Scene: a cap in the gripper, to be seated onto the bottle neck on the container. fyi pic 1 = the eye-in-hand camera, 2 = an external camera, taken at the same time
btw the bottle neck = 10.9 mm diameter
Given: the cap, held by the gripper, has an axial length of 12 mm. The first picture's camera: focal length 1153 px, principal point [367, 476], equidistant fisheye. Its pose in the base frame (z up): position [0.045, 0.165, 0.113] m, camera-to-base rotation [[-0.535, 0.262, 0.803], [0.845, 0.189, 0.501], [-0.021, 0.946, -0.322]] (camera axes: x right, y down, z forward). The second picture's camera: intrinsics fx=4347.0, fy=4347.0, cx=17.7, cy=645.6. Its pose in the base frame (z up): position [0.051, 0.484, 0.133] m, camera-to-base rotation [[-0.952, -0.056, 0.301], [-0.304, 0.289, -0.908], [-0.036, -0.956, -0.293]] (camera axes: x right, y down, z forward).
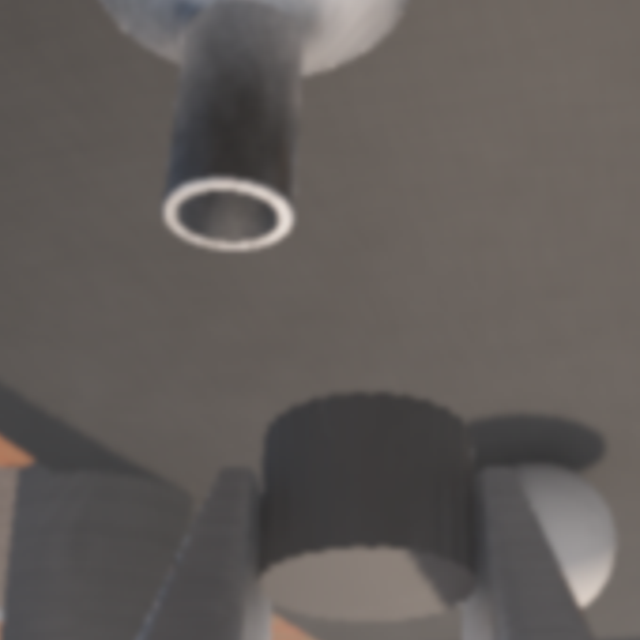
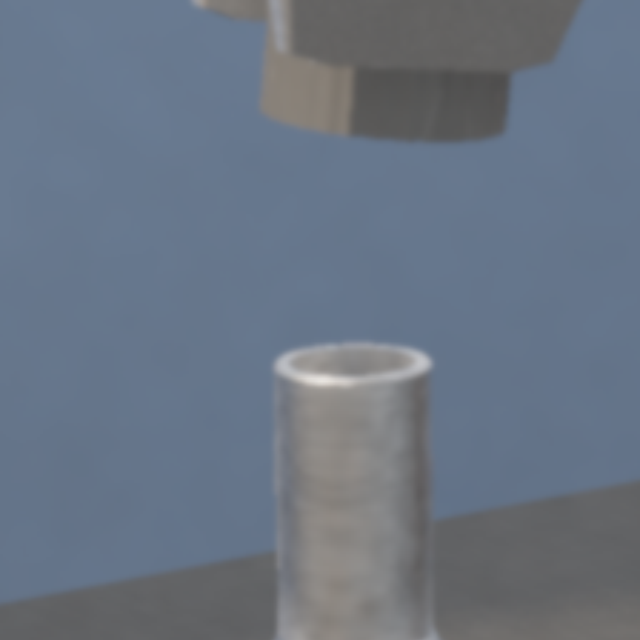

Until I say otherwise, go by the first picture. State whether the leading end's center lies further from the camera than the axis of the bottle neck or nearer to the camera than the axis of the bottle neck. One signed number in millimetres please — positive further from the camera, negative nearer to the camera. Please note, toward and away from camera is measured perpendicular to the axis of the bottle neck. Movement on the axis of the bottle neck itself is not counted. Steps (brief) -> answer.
The first picture: leading end at [368, 442], bottle neck at [227, 217]
The second picture: leading end at [382, 119], bottle neck at [352, 361]
Let g be the gap along the axis, d the offset away from the first picture's camera, and s the offset to the right in the first picture
s ≈ 12.1 mm
In the first picture it looks 16.2 mm out along the axis: 0.85 g + 0.52 d - 0.04 s = 16.2
In the second picture it looks 2.2 mm across the axis (right is positive): -0.97 d + 0.24 s = 2.2
Solving: g = 19.2 mm, d = 0.7 mm
So: 0.7
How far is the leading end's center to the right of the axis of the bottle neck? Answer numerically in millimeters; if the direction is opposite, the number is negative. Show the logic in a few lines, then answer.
Leading end at [368, 442], bottle neck at [227, 217]
Gap along the axis ≈ 19.0 mm
Pushed straight on, it lands at [372, 229]
Its miss has a component of 145.8 px to the right
Scale that way ≈ 12.05 px/mm
Offset = 145.8 / 12.05 = 12.1 mm
So: 12.1
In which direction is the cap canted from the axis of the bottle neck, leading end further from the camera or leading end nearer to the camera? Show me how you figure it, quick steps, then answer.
If it were straight, the cap would be seen about 70° from end-on
It's seen about 63° from end-on
Its back end leans 70 - 63 = 7° nearer to the camera, so its leading end points further from the camera
So: further
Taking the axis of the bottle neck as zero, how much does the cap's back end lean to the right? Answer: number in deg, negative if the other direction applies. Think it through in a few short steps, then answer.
Leading end at [368, 442]
10 mm back along its center line: [368, 564]
If it were straight, that would be at [365, 568]
The difference has a component of 1.6 px to the right
At about 13.51 px/mm, that's 1.6 / 13.51 = 0.1 mm
Its back end leans asin(0.1 / 10) = 1° that way, so its leading end points to the left
So: 1
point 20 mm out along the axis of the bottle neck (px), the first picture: [209, 443]
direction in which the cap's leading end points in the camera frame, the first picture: [0.00, -0.91, 0.42]
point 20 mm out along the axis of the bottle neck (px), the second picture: [348, 74]
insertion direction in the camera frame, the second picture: [0.04, 0.96, 0.29]
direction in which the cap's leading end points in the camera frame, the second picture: [-0.07, 0.96, 0.28]
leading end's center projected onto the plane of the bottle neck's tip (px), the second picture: [385, 402]
